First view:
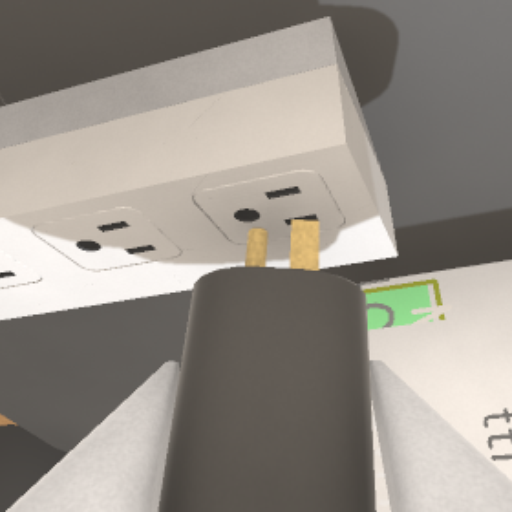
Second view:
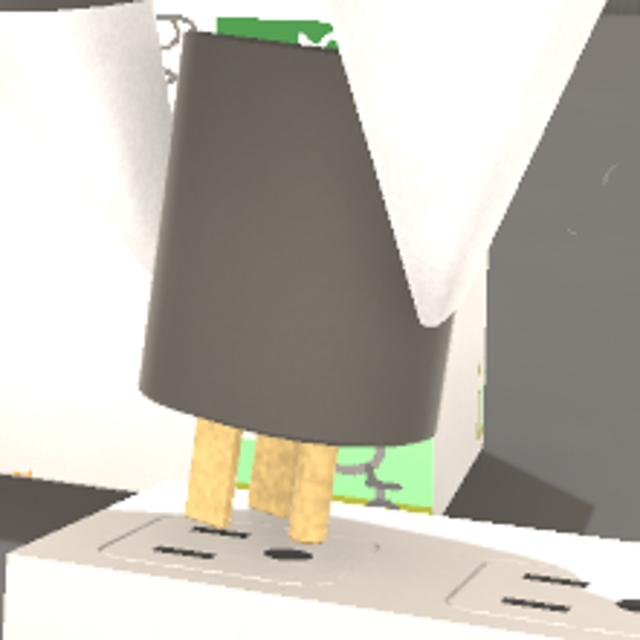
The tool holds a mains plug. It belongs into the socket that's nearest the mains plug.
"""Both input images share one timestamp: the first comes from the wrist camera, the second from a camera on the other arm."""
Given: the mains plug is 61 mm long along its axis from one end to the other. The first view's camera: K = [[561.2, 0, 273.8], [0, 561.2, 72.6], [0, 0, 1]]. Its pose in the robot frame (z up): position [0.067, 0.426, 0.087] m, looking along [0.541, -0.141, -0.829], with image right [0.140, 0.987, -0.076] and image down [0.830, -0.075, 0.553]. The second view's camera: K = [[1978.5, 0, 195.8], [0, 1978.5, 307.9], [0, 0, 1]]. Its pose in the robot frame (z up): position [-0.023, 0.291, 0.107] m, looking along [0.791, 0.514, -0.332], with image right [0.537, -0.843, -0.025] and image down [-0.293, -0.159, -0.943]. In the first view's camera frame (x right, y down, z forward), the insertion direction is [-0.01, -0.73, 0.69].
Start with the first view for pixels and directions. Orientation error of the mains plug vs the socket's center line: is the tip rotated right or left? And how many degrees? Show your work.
Tip at (283, 232)
50 mm back along its center line: (268, 494)
If it were straight, that would be at (287, 493)
The difference has a component of 19.6 px left
At about 5.65 px/mm, that's 19.6 / 5.65 = 3.5 mm
Its back end leans asin(3.5 / 50) = 4° that way, so its tip points right
Answer: Right, 4°
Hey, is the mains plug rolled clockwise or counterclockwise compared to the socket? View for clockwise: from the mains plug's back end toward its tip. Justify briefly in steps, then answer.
Across its tip, its midline runs from (248, 230) to (317, 234)
Matched to the socket, that would run from (251, 235) to (316, 228)
So it's rolled about 20° clockwise
Answer: Clockwise
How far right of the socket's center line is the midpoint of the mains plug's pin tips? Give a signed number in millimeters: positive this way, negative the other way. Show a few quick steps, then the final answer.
Tip at (283, 232), socket at (271, 210)
Gap along the axis ≈ 0.7 mm
Pushed straight in, it lands at (283, 229)
Its miss has a component of 11.7 px right
Scale that way ≈ 4.3 px/mm
Offset = 11.7 / 4.3 = 2.7 mm
Answer: 2.7
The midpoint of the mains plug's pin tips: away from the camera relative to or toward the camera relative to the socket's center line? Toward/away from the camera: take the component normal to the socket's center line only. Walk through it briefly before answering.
The first view: tip at (283, 232), socket at (271, 210)
The second view: tip at (269, 528), socket at (242, 548)
Let g be the gap along the axis, d the offset away from the first view's camera, and s the offset to the right in the first view
s ≈ 2.7 mm
In the first view it looks 4.9 mm out along the axis: 0.87 g + 0.49 d - 0.01 s = 4.9
In the second view it looks 3.3 mm across the axis (right is positive): 0.62 d - 0.79 s = 3.3
Solving: g = 0.7 mm, d = 8.8 mm
Answer: Away
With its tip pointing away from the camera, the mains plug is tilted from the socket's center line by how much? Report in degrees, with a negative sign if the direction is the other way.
-1
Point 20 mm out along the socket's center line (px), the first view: (271, 299)
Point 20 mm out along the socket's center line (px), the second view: (252, 386)
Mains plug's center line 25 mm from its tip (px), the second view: (296, 334)
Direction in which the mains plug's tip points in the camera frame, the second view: [-0.13, 0.98, 0.14]
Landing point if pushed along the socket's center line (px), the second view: (269, 534)
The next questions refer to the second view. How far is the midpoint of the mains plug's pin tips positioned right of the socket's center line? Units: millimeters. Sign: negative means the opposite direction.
3.2
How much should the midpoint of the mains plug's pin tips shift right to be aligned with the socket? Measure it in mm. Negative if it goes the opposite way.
-3.2
